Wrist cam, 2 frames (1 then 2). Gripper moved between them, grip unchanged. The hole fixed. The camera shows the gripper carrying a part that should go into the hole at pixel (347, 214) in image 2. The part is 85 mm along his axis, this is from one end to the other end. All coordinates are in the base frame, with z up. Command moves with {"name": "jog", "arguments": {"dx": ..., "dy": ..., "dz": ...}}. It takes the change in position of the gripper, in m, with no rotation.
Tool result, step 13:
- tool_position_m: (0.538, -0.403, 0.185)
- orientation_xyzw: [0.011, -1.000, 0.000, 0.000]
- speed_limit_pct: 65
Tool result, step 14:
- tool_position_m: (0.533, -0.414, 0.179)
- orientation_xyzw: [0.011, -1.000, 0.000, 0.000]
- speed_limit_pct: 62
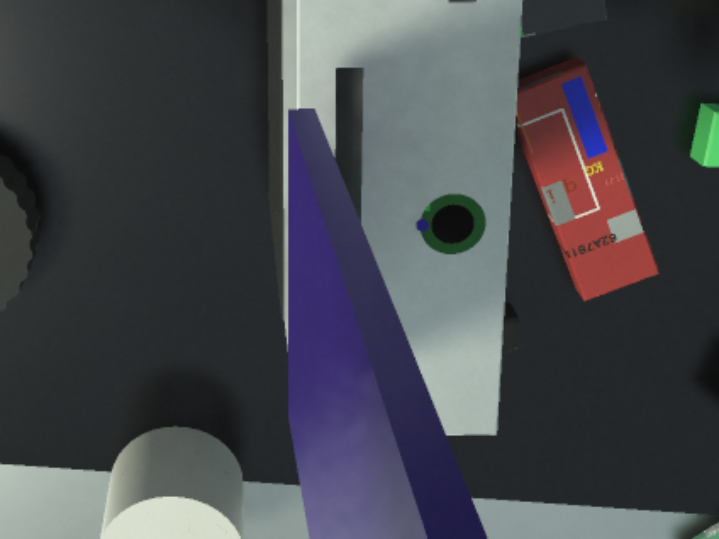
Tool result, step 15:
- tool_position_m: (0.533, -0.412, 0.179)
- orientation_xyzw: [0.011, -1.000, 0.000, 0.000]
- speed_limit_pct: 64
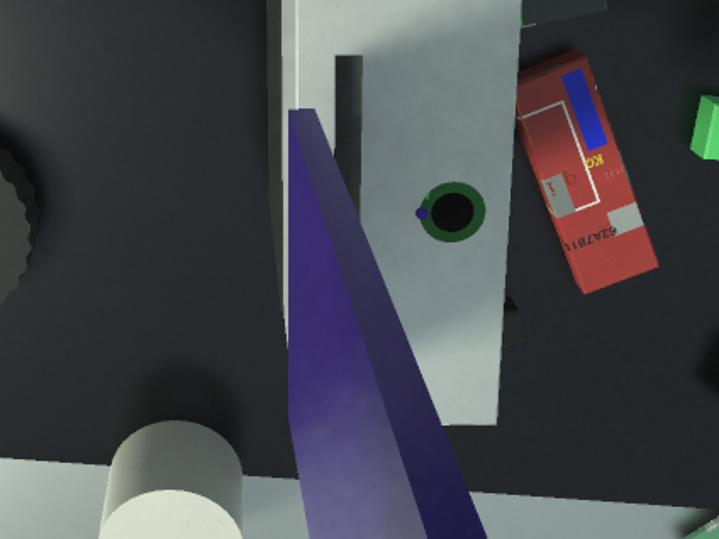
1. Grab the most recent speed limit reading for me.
64%
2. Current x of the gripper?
0.533
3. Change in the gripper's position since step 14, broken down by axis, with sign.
(0.000, 0.002, 0.000)
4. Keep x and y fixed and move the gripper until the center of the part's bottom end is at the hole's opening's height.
{"name": "jog", "arguments": {"dx": 0.000, "dy": 0.000, "dz": -0.009}}
